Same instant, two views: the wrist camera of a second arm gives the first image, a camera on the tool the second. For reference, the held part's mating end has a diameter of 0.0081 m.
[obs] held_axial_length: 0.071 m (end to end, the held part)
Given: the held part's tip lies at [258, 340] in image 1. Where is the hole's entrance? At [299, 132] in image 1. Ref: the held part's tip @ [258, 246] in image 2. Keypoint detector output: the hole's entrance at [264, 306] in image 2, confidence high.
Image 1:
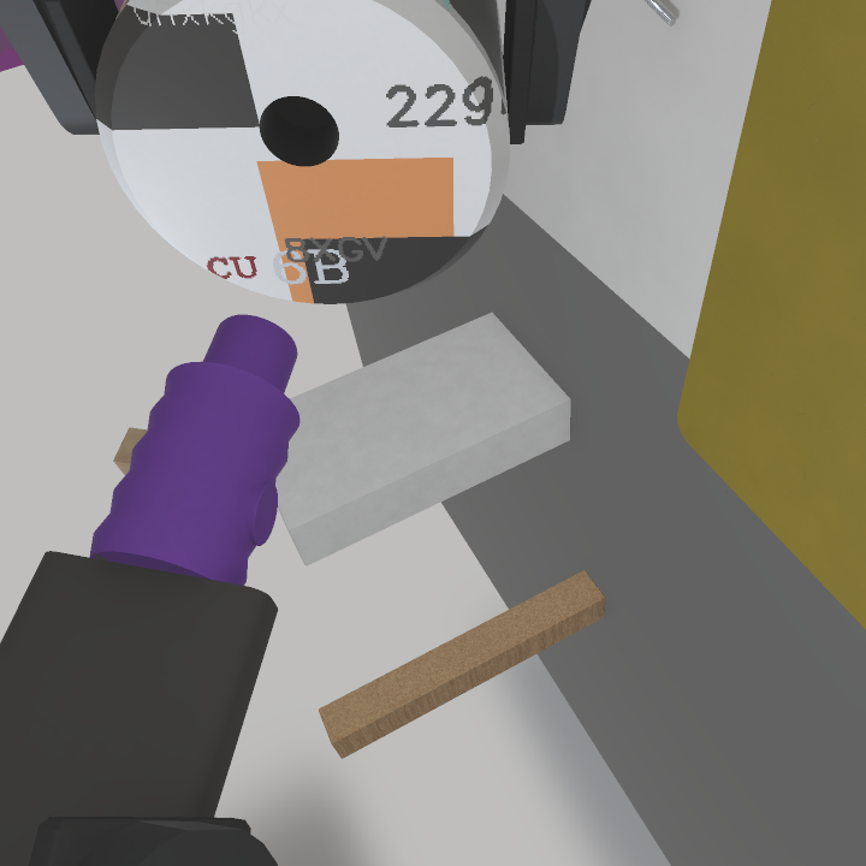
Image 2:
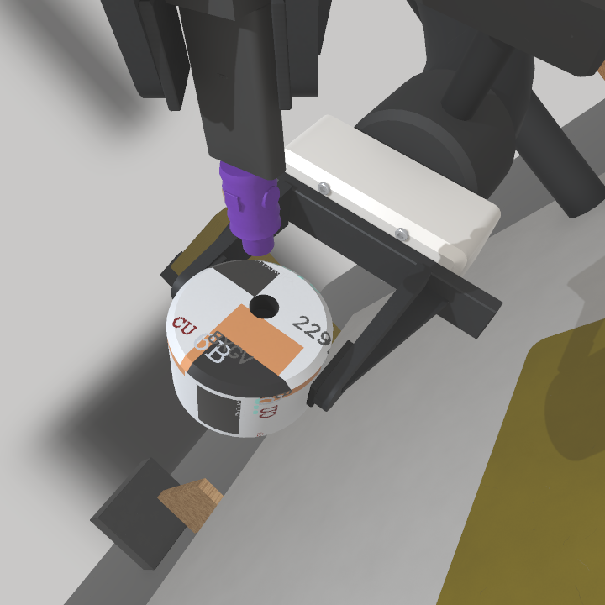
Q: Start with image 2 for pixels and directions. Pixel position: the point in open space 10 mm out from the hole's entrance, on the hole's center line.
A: [266, 286]
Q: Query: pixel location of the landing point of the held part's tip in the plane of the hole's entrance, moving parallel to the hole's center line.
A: [252, 310]
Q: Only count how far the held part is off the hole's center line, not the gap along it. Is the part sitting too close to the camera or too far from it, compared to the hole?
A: Too close
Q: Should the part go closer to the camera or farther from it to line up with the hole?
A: Farther
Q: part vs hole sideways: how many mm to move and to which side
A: 3 mm, right
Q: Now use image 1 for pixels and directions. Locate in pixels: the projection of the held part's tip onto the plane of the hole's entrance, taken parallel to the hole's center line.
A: [291, 159]
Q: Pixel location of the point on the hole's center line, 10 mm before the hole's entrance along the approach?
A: [289, 187]
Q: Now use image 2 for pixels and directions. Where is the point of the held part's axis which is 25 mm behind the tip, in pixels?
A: [246, 163]
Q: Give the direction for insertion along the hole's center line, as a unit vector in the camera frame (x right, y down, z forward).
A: [-0.13, 0.59, 0.79]
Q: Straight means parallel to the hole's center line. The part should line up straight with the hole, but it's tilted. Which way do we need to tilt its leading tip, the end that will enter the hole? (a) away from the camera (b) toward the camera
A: a
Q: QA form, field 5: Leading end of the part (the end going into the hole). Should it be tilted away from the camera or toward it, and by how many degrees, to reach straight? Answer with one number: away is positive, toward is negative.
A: 4°
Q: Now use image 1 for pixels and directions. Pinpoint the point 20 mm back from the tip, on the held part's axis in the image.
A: [186, 521]
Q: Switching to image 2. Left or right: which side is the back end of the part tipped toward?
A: Left
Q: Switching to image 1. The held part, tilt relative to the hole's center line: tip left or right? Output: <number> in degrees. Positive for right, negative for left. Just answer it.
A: 9
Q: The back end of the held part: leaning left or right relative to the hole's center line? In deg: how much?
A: 9 deg left
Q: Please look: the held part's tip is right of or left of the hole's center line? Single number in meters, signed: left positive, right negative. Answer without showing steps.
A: 0.000
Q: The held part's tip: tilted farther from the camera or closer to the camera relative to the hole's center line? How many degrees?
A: 6 deg closer
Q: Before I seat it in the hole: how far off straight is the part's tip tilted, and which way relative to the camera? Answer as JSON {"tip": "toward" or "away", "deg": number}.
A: {"tip": "toward", "deg": 6}
